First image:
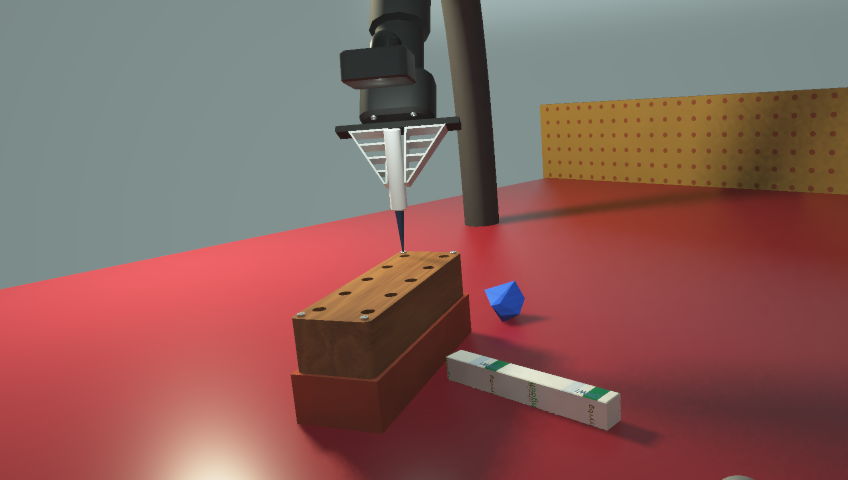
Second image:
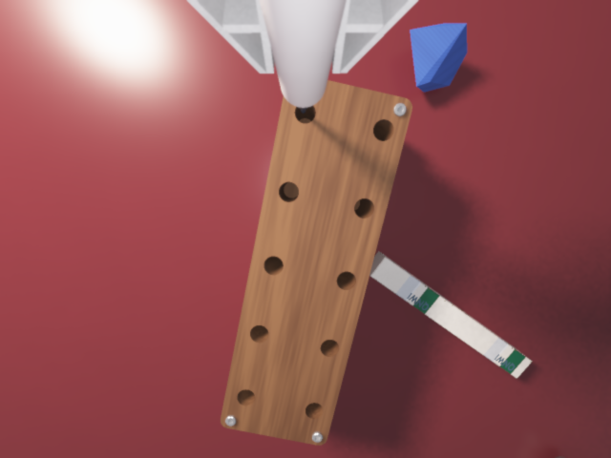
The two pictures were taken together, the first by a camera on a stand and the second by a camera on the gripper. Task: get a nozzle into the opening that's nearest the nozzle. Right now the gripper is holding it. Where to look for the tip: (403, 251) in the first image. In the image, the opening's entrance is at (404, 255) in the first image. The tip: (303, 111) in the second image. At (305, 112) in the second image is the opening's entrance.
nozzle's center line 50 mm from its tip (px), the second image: (303, 68)
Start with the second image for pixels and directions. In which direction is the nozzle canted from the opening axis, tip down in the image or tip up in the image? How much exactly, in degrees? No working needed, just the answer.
0°
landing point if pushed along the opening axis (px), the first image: (403, 256)
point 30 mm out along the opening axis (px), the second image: (305, 93)
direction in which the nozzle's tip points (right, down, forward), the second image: [0.00, -0.15, 0.99]
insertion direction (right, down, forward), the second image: [0.00, -0.15, 0.99]
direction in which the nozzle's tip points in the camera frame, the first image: [0.08, 0.97, 0.21]
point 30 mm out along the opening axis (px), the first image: (401, 221)
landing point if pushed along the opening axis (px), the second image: (303, 113)
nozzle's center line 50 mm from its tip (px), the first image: (397, 193)
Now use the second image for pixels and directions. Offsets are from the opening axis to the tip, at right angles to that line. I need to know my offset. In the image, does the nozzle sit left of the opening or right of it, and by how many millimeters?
Left of it, 1 mm
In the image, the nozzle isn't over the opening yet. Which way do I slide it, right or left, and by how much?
Right, 1 mm
